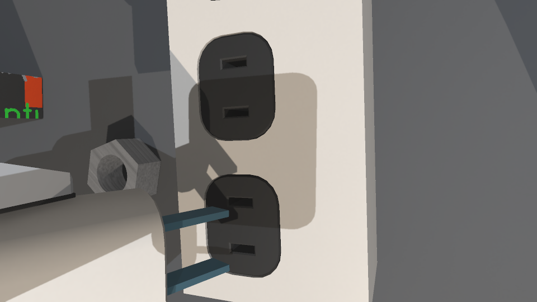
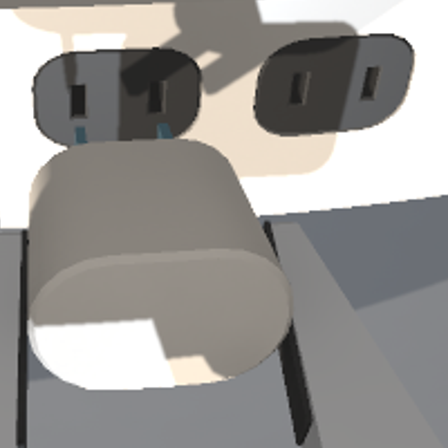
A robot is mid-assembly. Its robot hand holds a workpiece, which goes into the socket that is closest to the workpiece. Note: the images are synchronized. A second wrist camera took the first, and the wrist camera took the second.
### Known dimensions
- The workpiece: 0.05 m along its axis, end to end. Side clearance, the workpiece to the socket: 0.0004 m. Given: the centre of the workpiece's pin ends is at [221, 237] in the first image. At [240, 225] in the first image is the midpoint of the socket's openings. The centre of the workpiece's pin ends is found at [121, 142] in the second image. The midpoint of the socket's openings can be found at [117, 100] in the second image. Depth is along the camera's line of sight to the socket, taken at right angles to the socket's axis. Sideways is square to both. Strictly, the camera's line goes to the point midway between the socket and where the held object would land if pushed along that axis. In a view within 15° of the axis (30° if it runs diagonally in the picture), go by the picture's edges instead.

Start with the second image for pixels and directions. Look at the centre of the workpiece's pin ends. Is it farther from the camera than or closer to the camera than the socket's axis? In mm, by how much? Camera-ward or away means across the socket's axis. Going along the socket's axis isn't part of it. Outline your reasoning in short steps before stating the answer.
The second image: tip at [121, 142], socket at [117, 100]
The first image: tip at [221, 237], socket at [240, 225]
Let g be the gap along the axis, d the offset away from the second image's camera, and s the offset to the right in the second image
s ≈ 0.0 mm
In the second image it looks 6.6 mm out along the axis: 0.69 g + 0.73 d = 6.6
In the first image it looks 5.2 mm out along the axis: 0.52 g - 0.75 d - 0.42 s = 5.2
Solving: g = 9.7 mm, d = -0.2 mm
Answer: Closer, 0.2 mm
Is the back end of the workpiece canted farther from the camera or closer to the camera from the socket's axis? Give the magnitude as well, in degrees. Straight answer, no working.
Closer, 22°
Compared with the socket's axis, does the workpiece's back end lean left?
No
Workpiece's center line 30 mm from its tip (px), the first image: [82, 278]
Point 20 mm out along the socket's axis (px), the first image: [198, 253]
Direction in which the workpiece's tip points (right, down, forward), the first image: [0.69, -0.04, 0.73]
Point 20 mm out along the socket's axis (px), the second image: [125, 192]
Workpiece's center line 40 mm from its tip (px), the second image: [152, 279]
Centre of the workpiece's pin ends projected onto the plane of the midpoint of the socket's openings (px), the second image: [117, 99]
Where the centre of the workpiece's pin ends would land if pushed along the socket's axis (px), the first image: [240, 225]
